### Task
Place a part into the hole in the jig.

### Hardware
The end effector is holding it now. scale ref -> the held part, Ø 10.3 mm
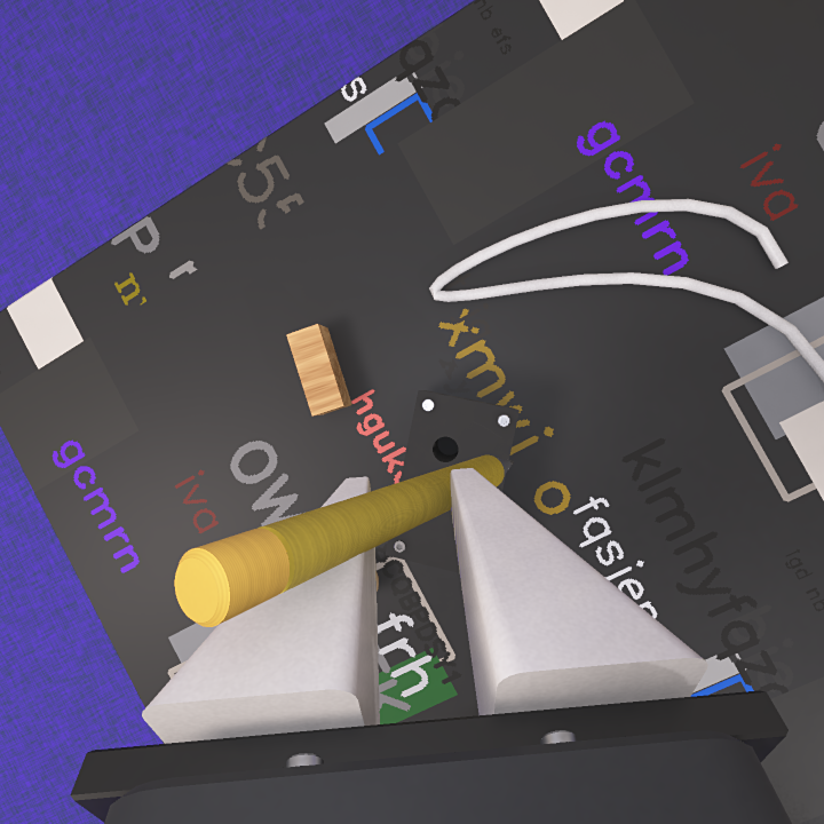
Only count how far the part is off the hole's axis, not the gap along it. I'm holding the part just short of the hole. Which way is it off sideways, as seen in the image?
Right.
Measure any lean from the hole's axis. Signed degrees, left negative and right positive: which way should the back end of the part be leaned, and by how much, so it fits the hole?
+22°
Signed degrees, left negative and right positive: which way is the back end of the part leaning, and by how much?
-22°
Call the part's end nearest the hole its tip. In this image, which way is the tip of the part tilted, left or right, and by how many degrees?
Right, 22 degrees
